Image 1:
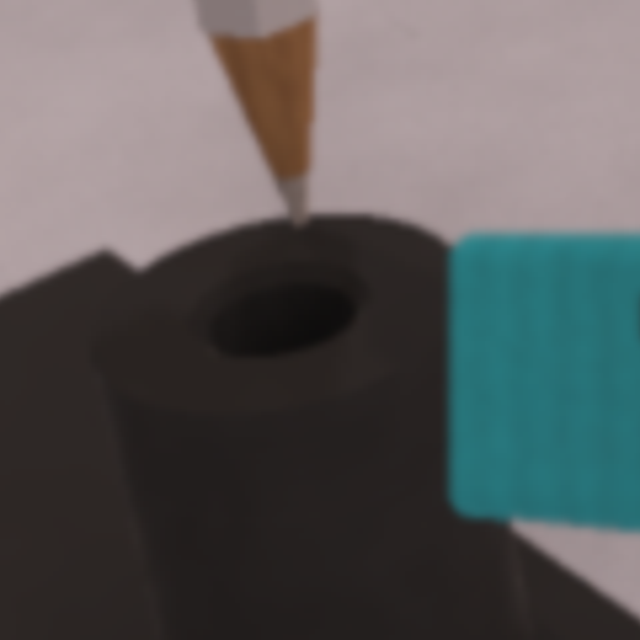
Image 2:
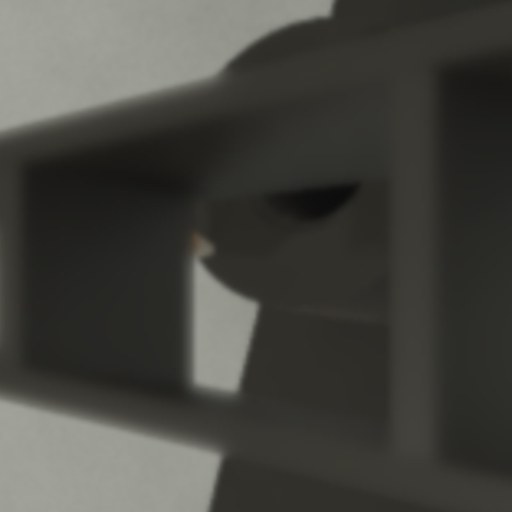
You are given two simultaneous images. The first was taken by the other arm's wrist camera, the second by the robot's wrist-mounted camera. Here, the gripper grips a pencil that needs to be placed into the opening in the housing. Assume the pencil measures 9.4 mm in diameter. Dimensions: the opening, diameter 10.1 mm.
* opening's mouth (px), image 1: [278, 308]
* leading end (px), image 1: [300, 222]
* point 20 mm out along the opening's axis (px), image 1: [223, 38]
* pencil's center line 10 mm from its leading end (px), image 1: [276, 93]
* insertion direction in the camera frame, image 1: [0.15, 0.87, 0.48]
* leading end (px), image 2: [208, 249]
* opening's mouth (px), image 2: [305, 163]
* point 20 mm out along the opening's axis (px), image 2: [181, 131]
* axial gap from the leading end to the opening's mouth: 0 mm
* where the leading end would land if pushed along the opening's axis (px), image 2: [209, 249]
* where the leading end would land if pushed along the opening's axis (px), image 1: [301, 224]

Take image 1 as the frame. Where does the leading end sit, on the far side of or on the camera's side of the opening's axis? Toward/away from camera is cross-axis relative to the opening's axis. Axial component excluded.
far side

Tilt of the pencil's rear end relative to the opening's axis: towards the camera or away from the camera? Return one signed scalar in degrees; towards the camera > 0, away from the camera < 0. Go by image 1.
0

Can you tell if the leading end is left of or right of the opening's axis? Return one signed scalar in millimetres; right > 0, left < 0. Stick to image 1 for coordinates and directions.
3

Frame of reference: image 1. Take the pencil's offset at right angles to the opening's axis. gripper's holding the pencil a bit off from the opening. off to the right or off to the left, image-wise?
to the right

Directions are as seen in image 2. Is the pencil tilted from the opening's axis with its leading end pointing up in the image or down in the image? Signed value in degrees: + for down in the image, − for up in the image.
0

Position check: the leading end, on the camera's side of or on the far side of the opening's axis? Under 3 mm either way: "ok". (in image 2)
far side

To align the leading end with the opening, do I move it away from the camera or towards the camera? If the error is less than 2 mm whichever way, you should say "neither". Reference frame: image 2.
towards
